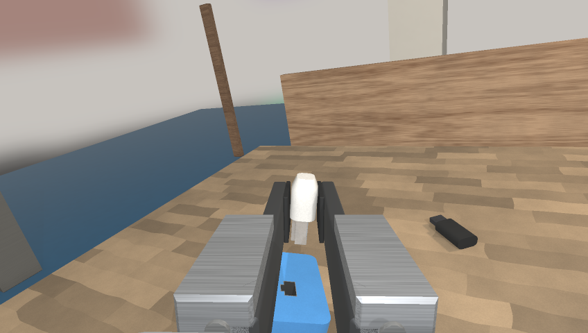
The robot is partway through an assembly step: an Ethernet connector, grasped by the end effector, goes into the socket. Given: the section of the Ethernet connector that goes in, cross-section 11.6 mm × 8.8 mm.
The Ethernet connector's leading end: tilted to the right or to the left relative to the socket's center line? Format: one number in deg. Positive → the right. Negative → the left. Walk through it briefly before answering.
Leading end at [300, 239]
30 mm back along its center line: [304, 191]
If it were straight, that would be at [310, 192]
The difference has a component of 5.9 px to the left
At about 1.83 px/mm, that's 5.9 / 1.83 = 3.2 mm
Its back end leans asin(3.2 / 30) = 6° that way, so its leading end points to the right
Answer: +6

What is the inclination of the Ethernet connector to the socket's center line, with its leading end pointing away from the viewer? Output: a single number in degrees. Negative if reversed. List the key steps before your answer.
Leading end at [300, 239]
30 mm back along its center line: [304, 191]
If it were straight, that would be at [310, 192]
The difference has a component of 0.5 px toward the viewer
At about 0.72 px/mm, that's 0.5 / 0.72 = 0.7 mm
Its back end leans asin(0.7 / 30) = 1° that way, so its leading end points away from the viewer
Answer: +1

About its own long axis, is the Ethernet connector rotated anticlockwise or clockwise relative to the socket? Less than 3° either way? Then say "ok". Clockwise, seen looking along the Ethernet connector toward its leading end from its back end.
clockwise
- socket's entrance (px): [290, 288]
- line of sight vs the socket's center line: 50°
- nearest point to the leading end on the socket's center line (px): [300, 239]
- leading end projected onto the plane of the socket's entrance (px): [289, 288]
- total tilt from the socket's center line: 6°
